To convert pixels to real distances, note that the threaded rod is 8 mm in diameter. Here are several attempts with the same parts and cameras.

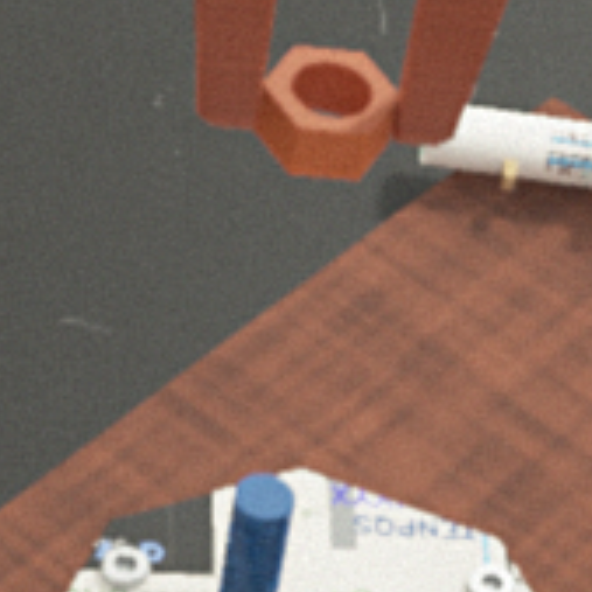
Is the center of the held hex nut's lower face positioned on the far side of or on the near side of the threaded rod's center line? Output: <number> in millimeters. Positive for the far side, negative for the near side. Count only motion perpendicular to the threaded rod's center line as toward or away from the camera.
-2
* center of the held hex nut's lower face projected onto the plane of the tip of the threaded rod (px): [256, 505]
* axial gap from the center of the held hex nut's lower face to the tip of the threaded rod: 60 mm

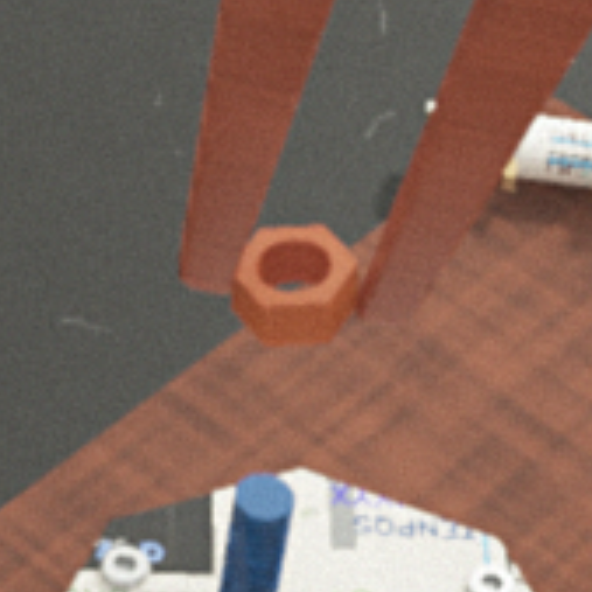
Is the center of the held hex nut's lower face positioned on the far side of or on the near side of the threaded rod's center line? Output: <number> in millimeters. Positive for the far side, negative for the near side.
5
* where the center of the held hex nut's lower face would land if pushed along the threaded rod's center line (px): [267, 468]
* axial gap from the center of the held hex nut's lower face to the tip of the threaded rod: 28 mm

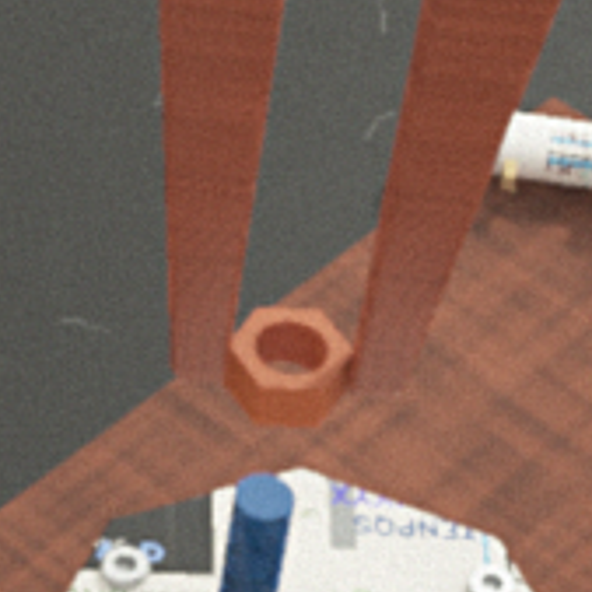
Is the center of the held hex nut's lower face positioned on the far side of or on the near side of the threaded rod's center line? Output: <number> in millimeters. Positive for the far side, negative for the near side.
0
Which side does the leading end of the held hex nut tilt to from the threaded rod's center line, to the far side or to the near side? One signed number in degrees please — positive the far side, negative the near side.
0.0
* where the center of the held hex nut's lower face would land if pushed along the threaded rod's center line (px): [265, 495]
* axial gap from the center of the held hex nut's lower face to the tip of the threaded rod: 19 mm

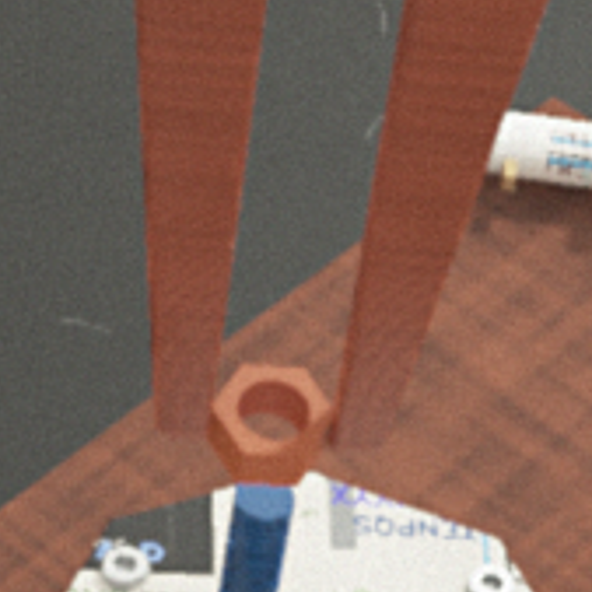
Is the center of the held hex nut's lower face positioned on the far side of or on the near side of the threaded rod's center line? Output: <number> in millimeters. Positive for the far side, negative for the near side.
-1
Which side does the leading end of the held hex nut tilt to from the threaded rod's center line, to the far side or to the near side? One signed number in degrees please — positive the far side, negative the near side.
6.9
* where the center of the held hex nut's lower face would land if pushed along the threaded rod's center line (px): [255, 502]
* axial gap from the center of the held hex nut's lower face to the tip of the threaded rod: 11 mm

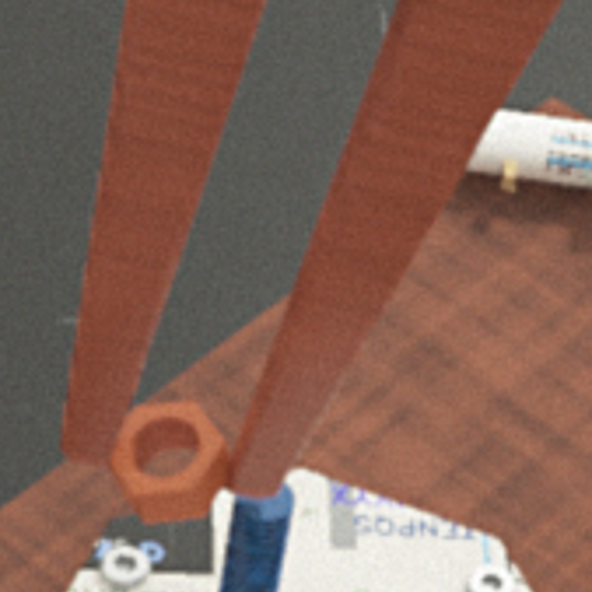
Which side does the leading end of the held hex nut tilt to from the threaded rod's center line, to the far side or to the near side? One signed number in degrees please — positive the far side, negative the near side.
10.3
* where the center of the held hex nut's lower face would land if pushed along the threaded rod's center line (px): [173, 489]
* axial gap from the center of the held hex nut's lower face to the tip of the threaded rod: 2 mm

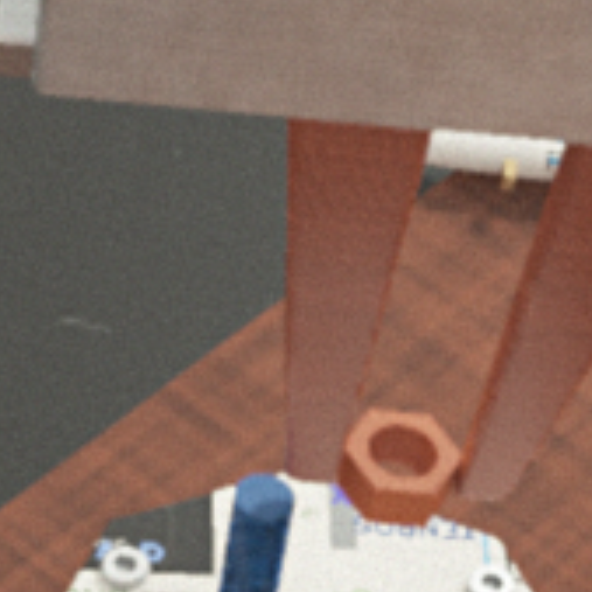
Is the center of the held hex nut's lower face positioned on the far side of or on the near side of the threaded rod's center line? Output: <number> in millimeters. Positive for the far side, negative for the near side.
4
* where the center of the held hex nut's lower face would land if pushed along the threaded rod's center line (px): [389, 498]
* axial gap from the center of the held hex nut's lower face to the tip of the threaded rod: 2 mm
